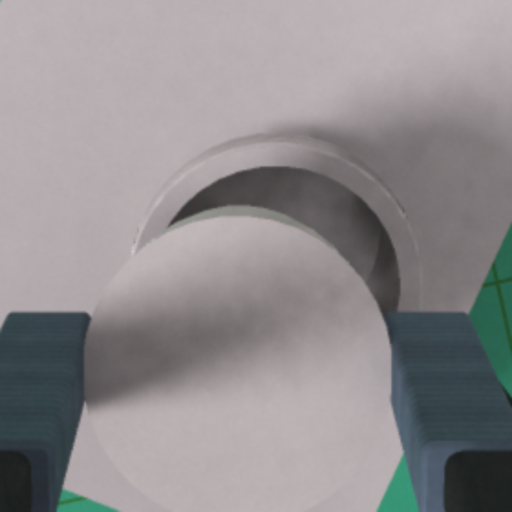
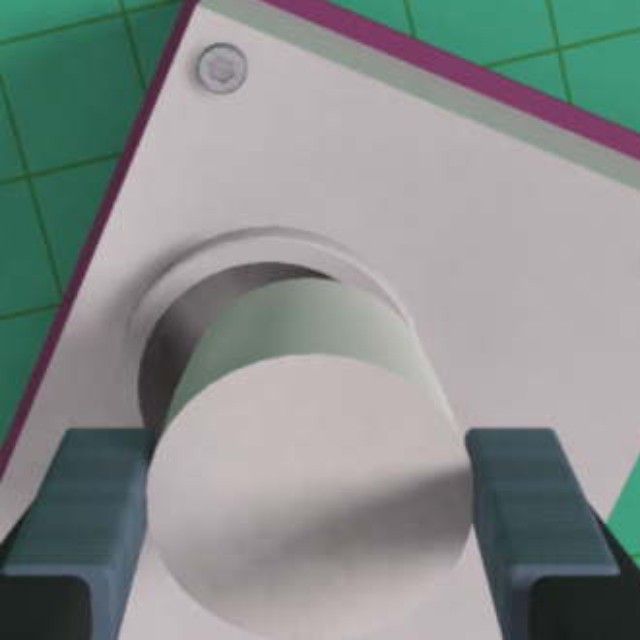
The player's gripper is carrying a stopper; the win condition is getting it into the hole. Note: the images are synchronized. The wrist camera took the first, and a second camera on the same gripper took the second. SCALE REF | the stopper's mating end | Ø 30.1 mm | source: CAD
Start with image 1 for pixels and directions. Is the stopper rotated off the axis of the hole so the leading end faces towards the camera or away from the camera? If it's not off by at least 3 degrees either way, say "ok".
Away
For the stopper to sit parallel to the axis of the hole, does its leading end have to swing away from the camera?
No
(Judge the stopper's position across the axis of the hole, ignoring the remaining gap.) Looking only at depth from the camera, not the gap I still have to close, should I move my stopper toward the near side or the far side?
Toward the near side.
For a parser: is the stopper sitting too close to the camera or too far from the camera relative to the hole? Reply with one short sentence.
It is too far from the camera.
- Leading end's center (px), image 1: x=240, y=317
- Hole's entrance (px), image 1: x=275, y=287
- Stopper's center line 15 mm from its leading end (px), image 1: x=238, y=350
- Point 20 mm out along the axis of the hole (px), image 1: x=280, y=351
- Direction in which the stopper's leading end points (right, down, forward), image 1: [0.01, -0.01, 1.00]
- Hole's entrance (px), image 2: x=269, y=390
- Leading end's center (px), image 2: x=307, y=388
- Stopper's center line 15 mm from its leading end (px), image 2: x=309, y=459
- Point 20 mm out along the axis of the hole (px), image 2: x=264, y=460
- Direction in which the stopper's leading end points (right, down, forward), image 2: [-0.01, -0.29, 0.96]
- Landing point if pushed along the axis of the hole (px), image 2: x=307, y=373
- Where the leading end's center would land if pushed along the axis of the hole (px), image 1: x=240, y=303
